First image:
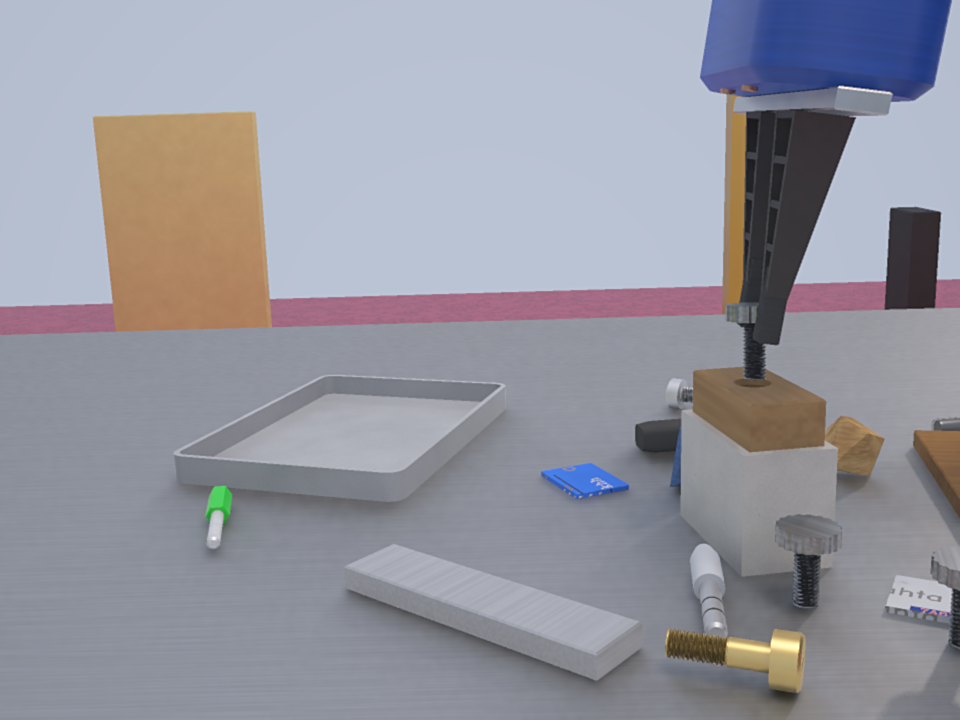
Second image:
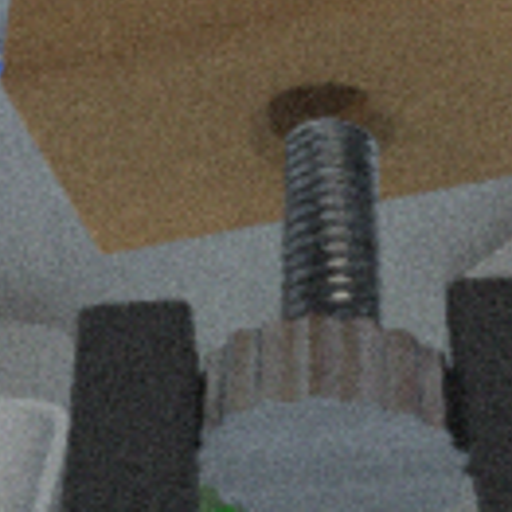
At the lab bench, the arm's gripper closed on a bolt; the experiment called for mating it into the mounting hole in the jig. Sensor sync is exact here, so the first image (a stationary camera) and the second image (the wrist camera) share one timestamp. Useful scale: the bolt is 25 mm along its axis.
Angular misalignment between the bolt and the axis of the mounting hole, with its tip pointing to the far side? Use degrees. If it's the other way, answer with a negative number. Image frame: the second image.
0.0
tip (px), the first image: [754, 378]
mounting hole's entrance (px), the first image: [752, 382]
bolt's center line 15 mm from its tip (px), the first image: [754, 334]
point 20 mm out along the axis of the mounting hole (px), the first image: [754, 325]
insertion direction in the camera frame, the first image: [0.03, 0.98, 0.22]
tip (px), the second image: [331, 143]
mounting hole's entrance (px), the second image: [321, 131]
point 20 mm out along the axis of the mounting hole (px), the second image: [346, 369]
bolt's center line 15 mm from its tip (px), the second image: [331, 320]
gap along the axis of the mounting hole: 1.6 mm
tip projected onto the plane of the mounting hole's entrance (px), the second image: [329, 127]
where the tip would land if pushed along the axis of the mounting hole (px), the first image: [754, 383]
